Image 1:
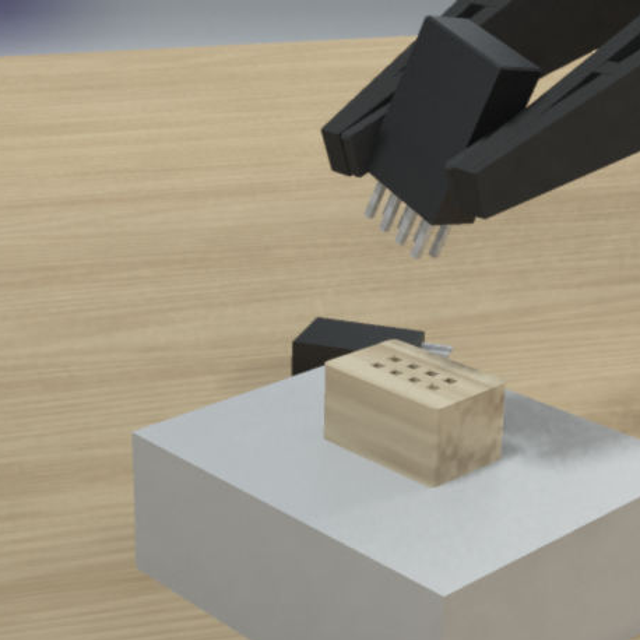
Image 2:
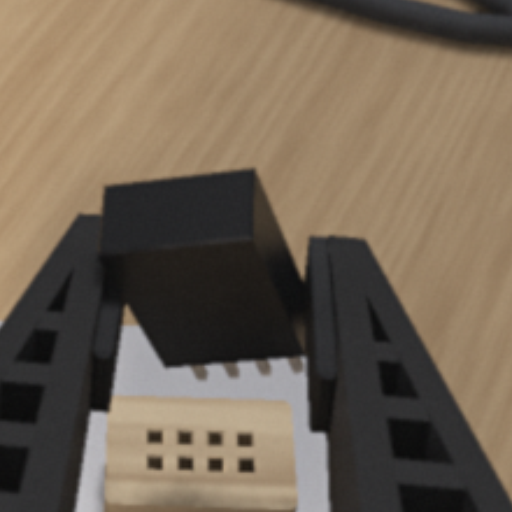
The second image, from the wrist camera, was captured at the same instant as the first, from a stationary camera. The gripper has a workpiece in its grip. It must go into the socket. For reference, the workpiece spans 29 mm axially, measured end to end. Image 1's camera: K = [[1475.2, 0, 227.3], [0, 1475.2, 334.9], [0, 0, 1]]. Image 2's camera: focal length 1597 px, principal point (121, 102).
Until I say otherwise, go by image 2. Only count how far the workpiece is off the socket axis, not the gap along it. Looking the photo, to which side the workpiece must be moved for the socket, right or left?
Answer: Left
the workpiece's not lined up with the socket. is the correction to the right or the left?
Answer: to the left
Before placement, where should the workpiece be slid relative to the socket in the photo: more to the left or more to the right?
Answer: It should be slid more to the left.
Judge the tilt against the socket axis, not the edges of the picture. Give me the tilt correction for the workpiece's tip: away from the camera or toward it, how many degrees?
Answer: Toward the camera, 11°
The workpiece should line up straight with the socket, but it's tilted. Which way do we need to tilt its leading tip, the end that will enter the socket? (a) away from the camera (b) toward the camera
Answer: b
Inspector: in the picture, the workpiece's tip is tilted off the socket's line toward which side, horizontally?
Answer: Right
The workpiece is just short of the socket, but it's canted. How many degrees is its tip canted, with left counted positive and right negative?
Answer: -18°
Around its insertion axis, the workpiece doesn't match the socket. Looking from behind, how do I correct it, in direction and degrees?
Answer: Counter-clockwise by 4°
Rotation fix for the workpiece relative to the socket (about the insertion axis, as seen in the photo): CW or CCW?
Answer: CCW
